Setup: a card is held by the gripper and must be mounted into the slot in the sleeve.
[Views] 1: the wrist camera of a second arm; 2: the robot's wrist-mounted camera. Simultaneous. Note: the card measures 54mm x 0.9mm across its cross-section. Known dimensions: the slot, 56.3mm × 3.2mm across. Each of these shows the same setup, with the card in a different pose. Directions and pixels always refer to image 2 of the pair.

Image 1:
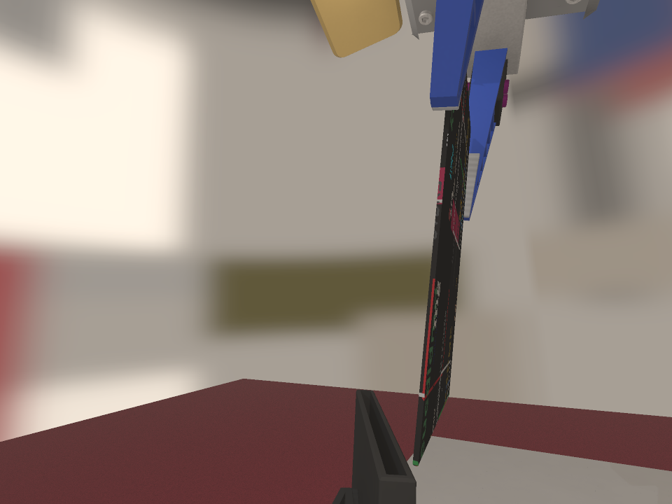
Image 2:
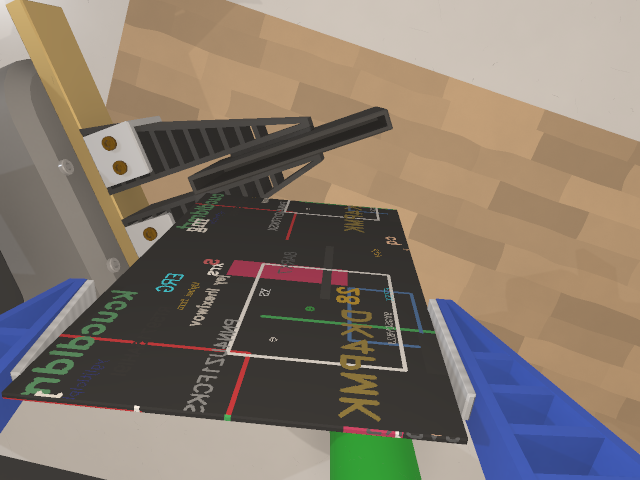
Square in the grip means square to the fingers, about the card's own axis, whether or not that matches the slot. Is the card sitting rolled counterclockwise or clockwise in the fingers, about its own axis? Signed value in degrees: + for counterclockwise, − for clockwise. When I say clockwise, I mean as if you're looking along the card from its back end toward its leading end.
0.0
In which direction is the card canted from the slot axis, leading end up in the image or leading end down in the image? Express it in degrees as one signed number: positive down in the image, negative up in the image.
-4.5
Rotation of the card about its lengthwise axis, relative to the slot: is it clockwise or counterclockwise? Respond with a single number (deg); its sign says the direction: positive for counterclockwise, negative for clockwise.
-23.1
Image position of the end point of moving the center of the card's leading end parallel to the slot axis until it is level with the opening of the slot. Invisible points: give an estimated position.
(301, 202)
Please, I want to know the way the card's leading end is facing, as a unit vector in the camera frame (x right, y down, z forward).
[0.06, -0.36, 0.93]

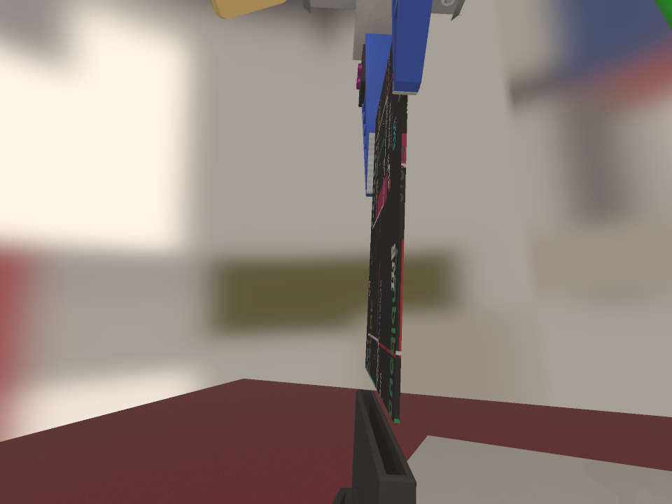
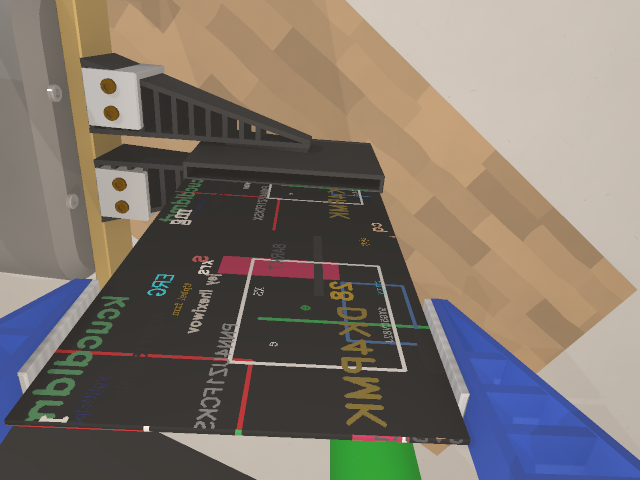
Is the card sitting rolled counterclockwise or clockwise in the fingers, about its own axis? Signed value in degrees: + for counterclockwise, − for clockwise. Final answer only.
0.0
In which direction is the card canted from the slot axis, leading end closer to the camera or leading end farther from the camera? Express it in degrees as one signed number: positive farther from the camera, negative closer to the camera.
0.0
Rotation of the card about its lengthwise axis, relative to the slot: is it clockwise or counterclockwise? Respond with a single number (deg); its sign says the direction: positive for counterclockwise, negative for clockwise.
0.0
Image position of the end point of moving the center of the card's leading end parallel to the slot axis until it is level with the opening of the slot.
(284, 178)
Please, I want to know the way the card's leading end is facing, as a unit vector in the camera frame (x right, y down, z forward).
[-0.01, -0.44, 0.90]

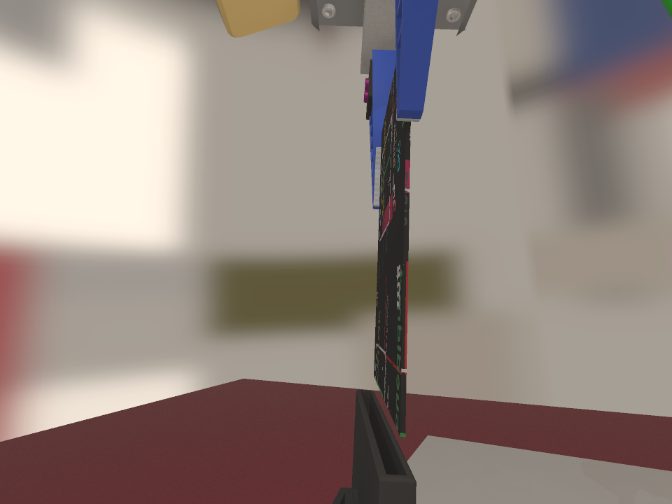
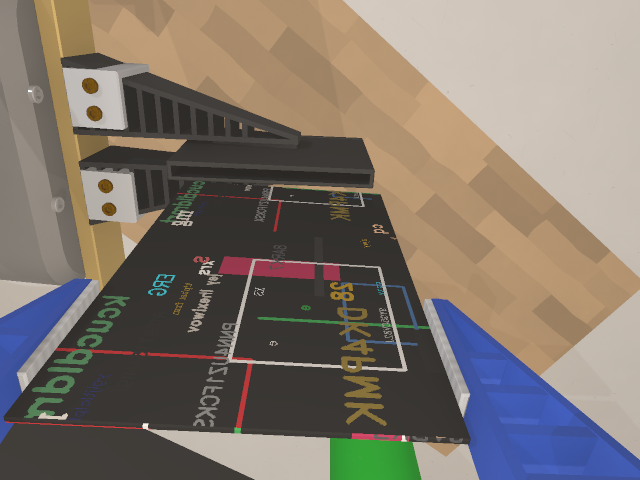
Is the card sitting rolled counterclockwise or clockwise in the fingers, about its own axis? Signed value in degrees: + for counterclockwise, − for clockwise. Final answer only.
0.0
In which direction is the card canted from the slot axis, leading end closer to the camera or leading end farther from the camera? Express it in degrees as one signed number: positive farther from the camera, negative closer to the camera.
0.3
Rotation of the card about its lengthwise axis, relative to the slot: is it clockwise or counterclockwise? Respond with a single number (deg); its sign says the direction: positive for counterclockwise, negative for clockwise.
-1.5
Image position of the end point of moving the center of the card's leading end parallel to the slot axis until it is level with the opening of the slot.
(285, 184)
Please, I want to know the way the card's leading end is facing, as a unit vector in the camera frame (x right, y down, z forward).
[-0.01, -0.43, 0.90]
